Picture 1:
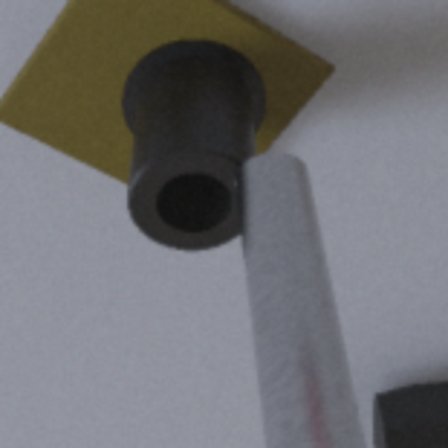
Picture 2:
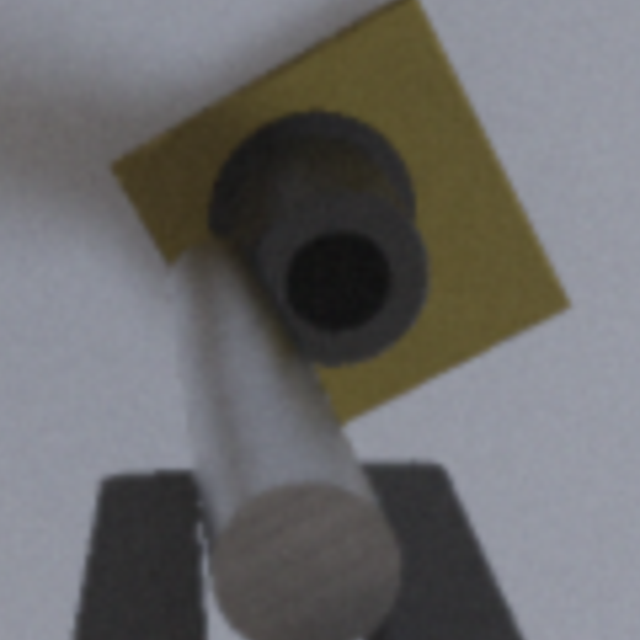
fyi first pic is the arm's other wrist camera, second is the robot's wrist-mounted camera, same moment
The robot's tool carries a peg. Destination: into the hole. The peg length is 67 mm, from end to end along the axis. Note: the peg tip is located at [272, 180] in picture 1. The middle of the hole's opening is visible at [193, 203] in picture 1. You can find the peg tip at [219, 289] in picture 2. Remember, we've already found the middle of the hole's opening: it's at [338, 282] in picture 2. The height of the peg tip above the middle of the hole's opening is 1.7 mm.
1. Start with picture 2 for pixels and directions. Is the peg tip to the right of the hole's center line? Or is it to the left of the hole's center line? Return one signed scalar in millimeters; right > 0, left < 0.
-9.4
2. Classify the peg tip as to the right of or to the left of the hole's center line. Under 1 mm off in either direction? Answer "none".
Left
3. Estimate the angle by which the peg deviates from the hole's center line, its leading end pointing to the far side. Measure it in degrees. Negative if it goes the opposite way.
6.5
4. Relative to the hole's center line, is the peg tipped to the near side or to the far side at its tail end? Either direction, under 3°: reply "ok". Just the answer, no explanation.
Near side
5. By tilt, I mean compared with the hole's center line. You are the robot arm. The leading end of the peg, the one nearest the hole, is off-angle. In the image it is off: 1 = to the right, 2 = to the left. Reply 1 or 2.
2
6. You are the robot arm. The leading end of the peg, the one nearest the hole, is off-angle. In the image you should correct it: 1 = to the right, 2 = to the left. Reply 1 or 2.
1
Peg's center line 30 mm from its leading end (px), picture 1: [311, 420]
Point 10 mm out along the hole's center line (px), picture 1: [193, 263]
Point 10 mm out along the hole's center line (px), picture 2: [353, 321]
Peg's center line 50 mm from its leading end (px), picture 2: [272, 464]
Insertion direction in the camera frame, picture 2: [0.03, -0.41, 0.91]
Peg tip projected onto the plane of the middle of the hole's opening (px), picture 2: [218, 283]
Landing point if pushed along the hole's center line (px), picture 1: [271, 171]
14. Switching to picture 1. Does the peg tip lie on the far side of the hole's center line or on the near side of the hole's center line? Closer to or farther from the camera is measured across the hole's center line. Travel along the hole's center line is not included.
Near side
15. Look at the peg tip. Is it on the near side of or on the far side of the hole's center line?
Near side
